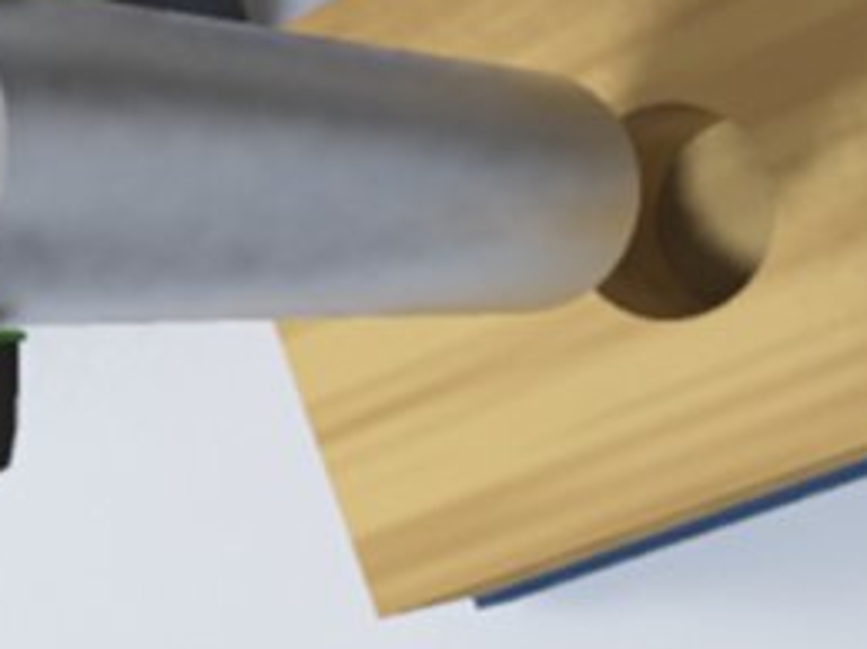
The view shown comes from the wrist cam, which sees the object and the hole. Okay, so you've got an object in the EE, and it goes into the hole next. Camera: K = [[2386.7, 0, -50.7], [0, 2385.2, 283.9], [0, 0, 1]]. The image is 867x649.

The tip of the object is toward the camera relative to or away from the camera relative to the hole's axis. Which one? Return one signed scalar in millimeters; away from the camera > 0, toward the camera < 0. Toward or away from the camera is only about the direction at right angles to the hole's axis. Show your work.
Leading end at (522, 192), hole at (667, 212)
Gap along the axis ≈ 30.3 mm
Pushed straight in, it lands at (668, 201)
Its miss has a component of 0.4 px toward the camera
Scale that way ≈ 10.63 px/mm
Offset = 0.4 / 10.63 = 0.0 mm
Final answer: 0.0
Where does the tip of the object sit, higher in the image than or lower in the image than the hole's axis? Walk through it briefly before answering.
Leading end at (522, 192), hole at (667, 212)
Gap along the axis ≈ 30.3 mm
Pushed straight in, it lands at (668, 201)
Its miss has a component of 10.3 px up in the image
Scale that way ≈ 11.0 px/mm
Offset = 10.3 / 11.0 = 0.9 mm
Final answer: Higher
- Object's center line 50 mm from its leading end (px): (185, 170)
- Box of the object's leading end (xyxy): [412, 70, 639, 313]
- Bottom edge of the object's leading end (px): (513, 313)
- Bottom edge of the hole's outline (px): (658, 321)
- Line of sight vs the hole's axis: 22°
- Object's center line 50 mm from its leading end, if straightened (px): (185, 170)
